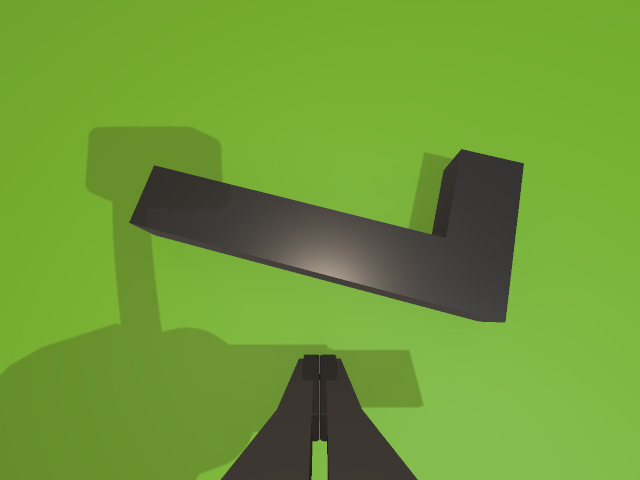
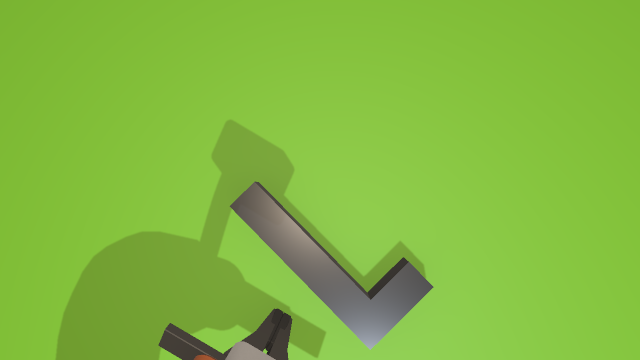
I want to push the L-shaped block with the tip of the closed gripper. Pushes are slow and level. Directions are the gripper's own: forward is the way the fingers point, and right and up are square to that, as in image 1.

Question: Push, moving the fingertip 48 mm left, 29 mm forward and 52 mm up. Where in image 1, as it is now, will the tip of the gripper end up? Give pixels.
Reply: (212, 223)

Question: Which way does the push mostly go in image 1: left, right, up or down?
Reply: up

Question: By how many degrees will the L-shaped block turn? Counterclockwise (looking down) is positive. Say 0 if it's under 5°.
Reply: -10

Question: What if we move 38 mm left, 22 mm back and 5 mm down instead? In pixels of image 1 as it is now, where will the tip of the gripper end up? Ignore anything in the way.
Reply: (206, 420)
